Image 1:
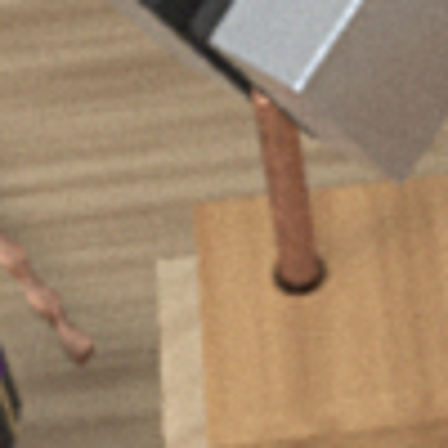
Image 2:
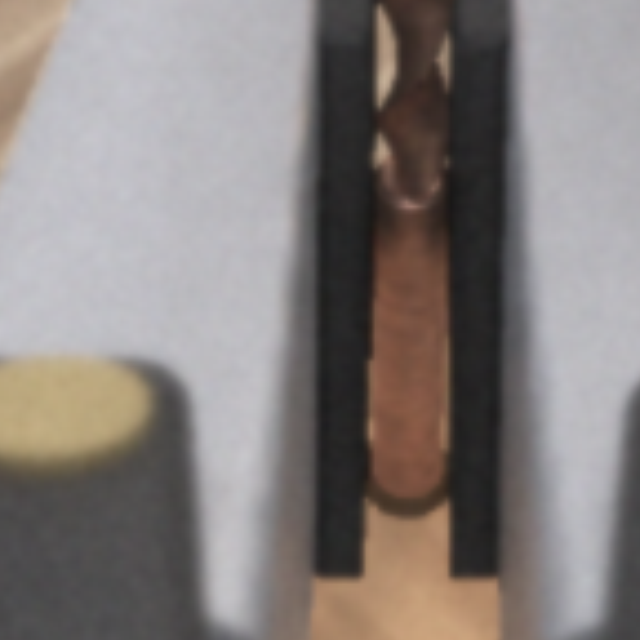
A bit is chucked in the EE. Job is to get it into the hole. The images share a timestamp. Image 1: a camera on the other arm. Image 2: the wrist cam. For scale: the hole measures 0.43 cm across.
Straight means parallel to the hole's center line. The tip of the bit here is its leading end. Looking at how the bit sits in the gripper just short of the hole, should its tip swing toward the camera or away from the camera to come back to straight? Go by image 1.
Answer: Its tip should swing 2.9° toward the camera.
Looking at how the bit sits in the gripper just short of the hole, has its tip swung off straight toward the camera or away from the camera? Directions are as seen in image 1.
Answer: Its tip has swung 2.9° away from the camera.
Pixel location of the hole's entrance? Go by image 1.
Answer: [299, 273]
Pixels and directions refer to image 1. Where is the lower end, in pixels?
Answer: [300, 270]
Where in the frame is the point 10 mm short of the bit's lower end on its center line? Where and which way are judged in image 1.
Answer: [287, 189]
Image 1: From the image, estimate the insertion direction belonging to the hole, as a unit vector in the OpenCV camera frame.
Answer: [0.03, 0.62, 0.79]
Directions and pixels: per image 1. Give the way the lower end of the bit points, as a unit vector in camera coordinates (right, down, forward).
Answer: [0.03, 0.58, 0.82]
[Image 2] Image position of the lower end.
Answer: [407, 472]
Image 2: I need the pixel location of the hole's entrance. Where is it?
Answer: [407, 472]
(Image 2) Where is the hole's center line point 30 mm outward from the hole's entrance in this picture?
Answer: [442, 62]
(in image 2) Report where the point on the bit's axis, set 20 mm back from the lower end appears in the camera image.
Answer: [411, 200]
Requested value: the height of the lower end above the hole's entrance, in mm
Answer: 0.2
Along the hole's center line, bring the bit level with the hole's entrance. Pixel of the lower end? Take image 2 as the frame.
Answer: [407, 475]
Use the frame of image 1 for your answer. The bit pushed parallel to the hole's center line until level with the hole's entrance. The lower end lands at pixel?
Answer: [300, 272]
